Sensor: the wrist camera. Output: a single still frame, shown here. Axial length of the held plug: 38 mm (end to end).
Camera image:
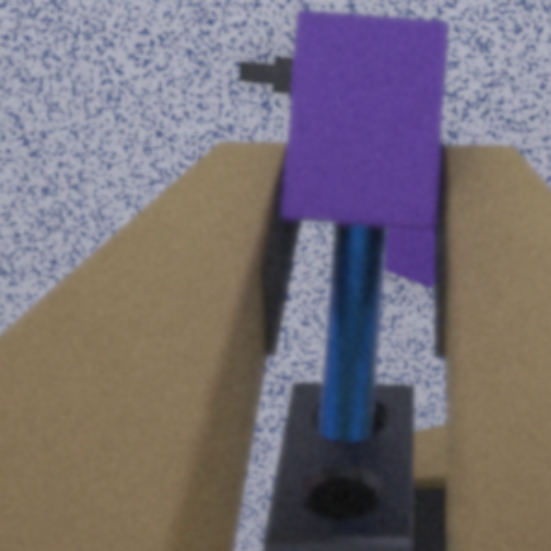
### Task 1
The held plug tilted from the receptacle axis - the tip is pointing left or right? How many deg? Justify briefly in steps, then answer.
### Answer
Tip at [348, 415]
30 mm back along its center line: [371, 103]
If it were straight, that would be at [351, 121]
The difference has a component of 21.0 px right
At about 10.95 px/mm, that's 21.0 / 10.95 = 1.9 mm
Its tail end leans asin(1.9 / 30) = 4° that way, so its tip points left
Answer: 4° left

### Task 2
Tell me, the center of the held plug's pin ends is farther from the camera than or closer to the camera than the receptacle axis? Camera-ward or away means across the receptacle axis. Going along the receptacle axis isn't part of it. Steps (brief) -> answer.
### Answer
Tip at [348, 415], receptacle at [346, 452]
Gap along the axis ≈ 3.2 mm
Pushed straight in, it lands at [348, 443]
Its miss has a component of 8.8 px farther from the camera
Scale that way ≈ 6.23 px/mm
Offset = 8.8 / 6.23 = 1.4 mm
Answer: Farther

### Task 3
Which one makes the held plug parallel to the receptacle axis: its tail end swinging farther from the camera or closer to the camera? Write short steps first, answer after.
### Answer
If it were straight, the held plug would be seen about 56° from end-on
It's seen about 75° from end-on
Its tail end leans 75 - 56 = 19° farther from the camera, so its tip points closer to the camera
Answer: Closer

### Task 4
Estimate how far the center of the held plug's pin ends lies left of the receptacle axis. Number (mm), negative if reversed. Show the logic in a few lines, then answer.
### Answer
Tip at [348, 415], receptacle at [346, 452]
Gap along the axis ≈ 3.2 mm
Pushed straight in, it lands at [348, 443]
Its miss has a component of 1.4 px right
Scale that way ≈ 10.43 px/mm
Offset = 1.4 / 10.43 = 0.1 mm
Answer: -0.1

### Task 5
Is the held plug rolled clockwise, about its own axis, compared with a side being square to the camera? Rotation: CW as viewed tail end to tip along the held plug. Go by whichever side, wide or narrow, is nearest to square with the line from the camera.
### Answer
Yes

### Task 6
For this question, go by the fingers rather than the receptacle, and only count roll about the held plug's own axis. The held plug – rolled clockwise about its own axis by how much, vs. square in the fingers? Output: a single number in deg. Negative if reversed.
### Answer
-1
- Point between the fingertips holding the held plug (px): [367, 180]
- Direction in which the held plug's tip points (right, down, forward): [-0.07, 1.00, 0.01]
